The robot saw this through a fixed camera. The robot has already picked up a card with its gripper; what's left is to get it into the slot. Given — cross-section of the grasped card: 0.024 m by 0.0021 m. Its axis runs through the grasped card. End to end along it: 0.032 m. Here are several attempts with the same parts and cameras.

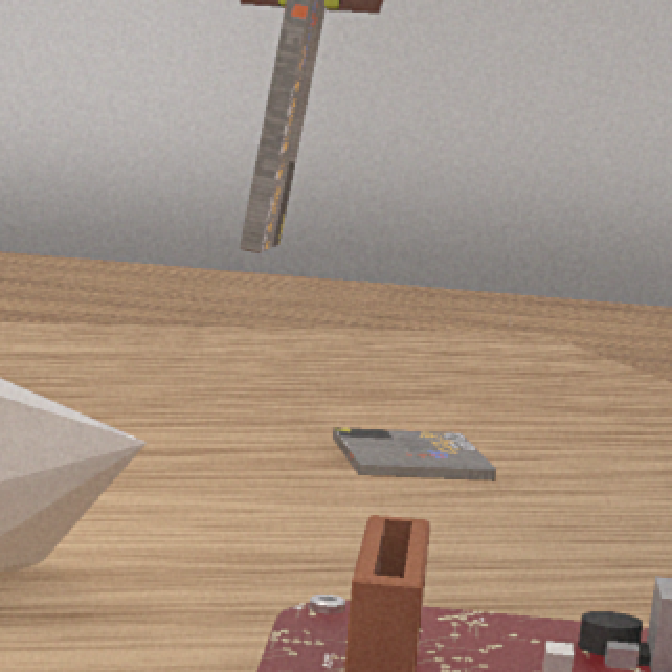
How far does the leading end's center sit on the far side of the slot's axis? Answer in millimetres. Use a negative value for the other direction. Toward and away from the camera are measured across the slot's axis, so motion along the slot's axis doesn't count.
3
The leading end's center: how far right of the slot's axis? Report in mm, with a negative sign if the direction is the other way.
-16

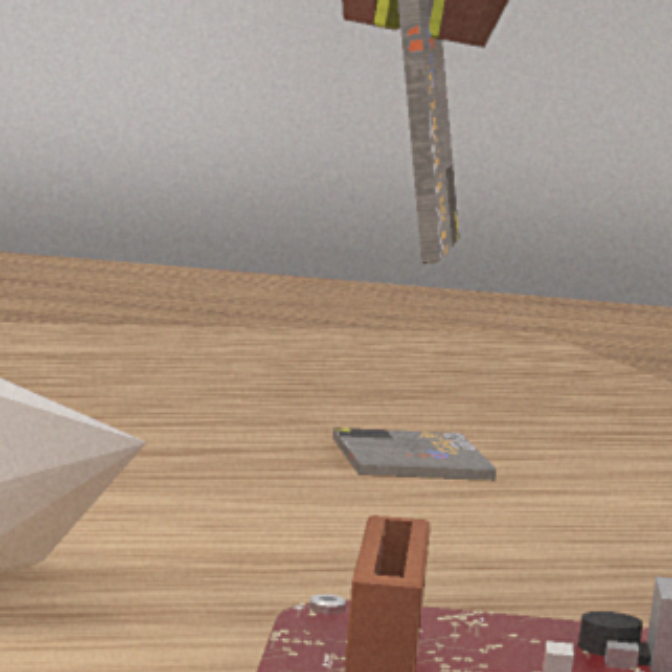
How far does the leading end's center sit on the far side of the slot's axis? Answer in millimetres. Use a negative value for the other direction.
28
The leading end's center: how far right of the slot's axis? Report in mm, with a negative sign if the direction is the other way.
2

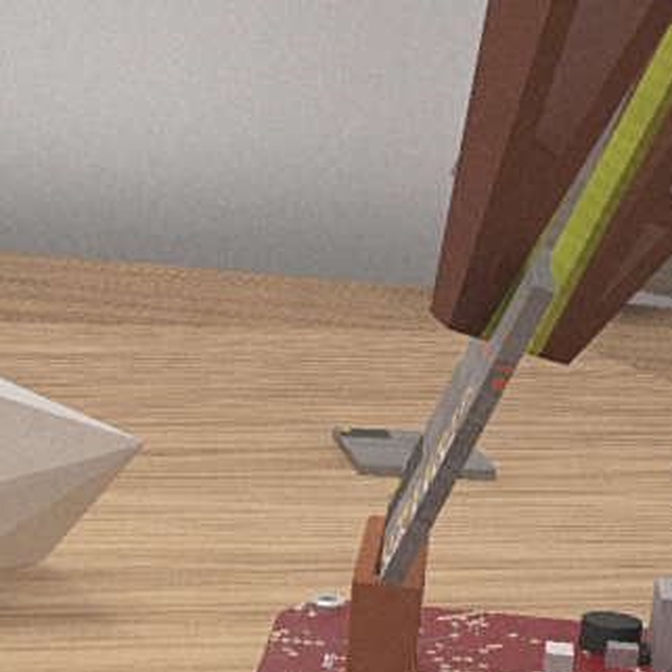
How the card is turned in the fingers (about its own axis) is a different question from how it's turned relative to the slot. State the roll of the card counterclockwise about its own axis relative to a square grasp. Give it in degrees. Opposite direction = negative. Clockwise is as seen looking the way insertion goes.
-30
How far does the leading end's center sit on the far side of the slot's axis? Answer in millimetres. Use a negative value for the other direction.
-7
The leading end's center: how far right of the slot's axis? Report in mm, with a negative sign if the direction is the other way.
0

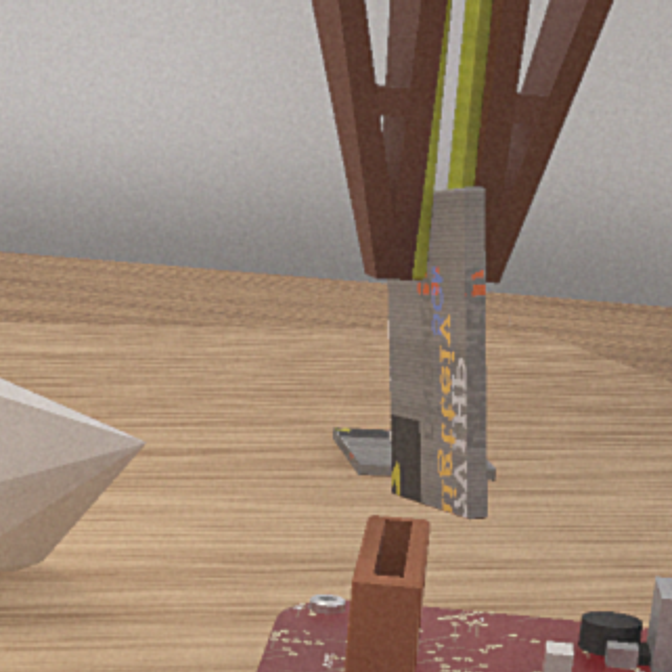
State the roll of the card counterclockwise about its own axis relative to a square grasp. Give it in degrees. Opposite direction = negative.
0
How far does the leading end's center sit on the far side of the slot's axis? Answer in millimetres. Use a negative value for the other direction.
2
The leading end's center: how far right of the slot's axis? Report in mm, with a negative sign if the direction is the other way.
4

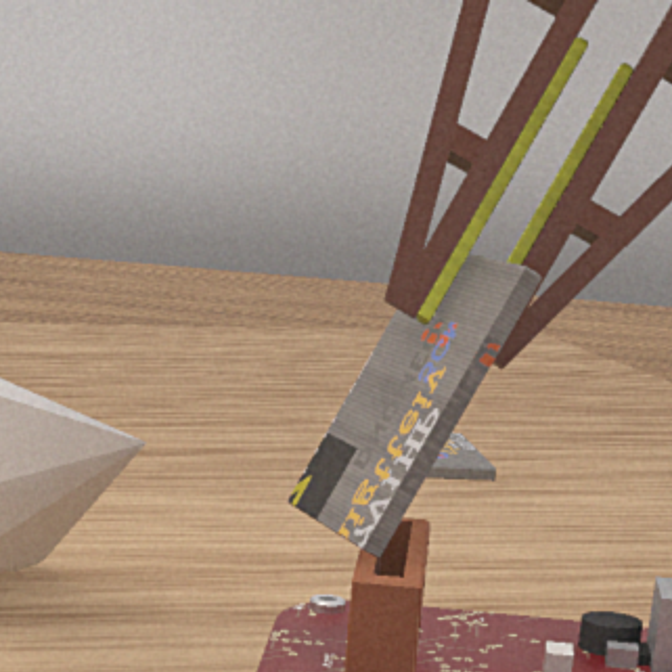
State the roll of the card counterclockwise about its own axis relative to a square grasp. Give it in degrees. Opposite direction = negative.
23
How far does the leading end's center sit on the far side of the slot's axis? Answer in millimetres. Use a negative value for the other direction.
2
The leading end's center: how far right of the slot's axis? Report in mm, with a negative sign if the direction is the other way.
-7
